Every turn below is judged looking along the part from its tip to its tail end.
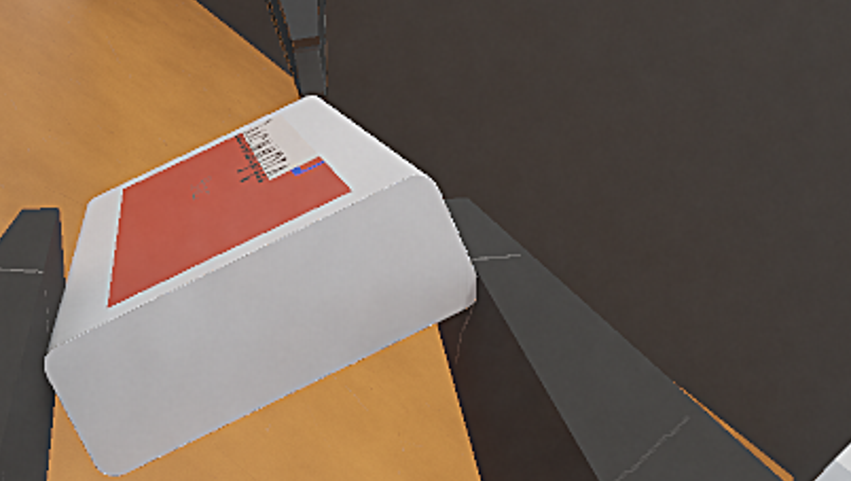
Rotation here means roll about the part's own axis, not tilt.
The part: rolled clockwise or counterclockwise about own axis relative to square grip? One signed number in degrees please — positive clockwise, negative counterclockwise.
25
